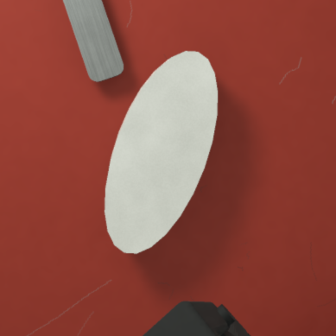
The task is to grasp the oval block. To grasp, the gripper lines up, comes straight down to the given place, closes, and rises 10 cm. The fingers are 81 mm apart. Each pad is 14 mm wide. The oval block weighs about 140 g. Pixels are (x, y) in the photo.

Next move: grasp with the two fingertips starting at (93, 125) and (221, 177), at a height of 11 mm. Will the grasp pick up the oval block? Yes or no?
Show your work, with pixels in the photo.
Way in: clear.
The fingers overlap it by 21 mm from their tips.
Width at the pads: 50 mm
Once gripped, the pads press on it head-on.
Weight: about 140 g
Center of mass: (159, 149), 2 mm horizontally from the middle of where it's gripped
The pads can hold that.
Answer: Yes
